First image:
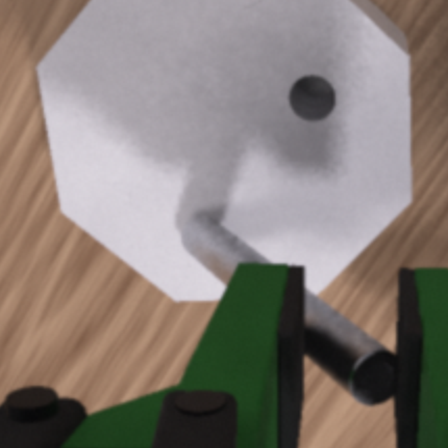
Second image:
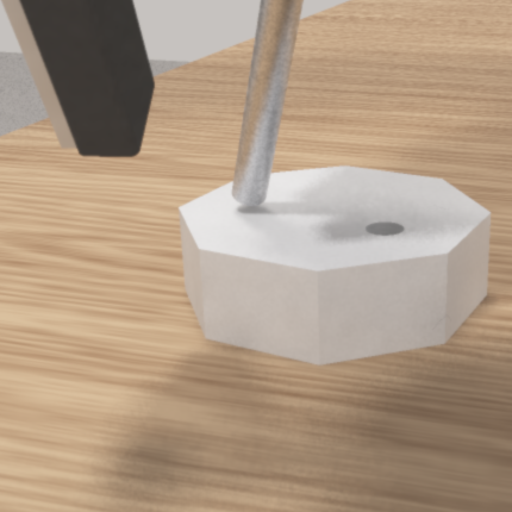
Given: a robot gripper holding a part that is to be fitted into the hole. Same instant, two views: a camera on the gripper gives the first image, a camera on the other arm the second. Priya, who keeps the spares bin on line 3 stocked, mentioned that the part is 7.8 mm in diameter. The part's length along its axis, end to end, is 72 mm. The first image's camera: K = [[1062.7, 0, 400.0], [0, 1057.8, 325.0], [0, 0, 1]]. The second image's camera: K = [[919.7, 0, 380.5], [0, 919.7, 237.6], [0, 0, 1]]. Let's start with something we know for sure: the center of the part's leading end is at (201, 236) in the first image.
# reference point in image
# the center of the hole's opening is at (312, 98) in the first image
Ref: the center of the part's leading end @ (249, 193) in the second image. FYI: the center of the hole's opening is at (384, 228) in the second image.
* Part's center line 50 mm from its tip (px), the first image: (309, 323)
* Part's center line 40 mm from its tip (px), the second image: (275, 40)
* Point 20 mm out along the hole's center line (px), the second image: (385, 136)
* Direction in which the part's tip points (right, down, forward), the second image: [-0.22, 0.70, 0.68]
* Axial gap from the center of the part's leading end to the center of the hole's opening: 0.4 cm
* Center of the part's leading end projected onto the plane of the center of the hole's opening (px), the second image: (249, 209)
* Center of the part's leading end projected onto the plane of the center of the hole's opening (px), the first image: (204, 229)
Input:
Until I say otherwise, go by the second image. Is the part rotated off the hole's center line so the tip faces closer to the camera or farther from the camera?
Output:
Farther
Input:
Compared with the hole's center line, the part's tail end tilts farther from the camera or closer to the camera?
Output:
Closer
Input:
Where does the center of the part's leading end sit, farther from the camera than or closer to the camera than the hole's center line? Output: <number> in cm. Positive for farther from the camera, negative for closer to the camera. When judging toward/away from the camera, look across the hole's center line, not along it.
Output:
1.4
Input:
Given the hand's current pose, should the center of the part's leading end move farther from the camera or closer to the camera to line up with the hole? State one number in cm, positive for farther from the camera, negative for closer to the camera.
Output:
-1.4
